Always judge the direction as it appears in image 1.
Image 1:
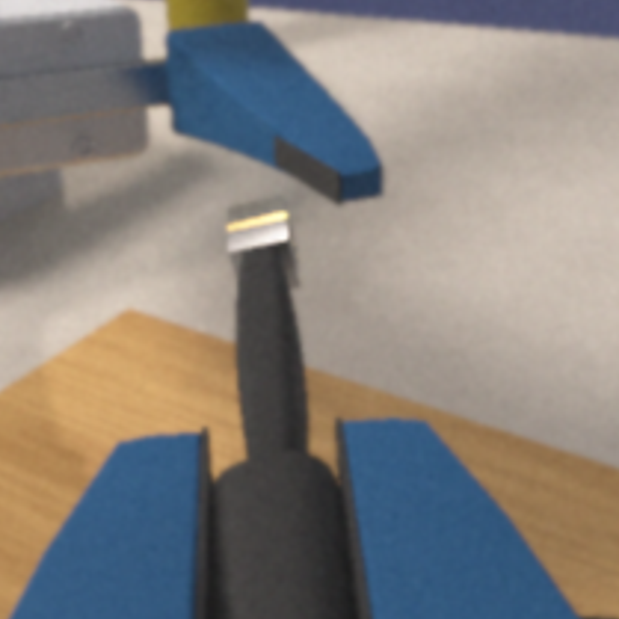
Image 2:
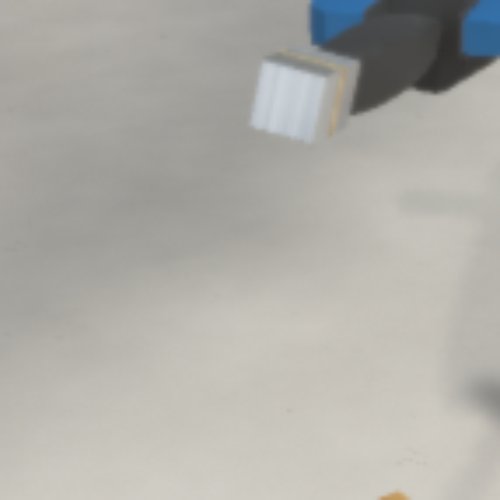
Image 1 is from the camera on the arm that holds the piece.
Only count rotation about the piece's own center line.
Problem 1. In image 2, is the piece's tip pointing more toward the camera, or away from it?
Toward

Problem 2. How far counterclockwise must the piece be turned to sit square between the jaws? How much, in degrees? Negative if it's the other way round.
-11

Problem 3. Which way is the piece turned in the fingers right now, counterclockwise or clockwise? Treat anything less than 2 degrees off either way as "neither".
Counterclockwise
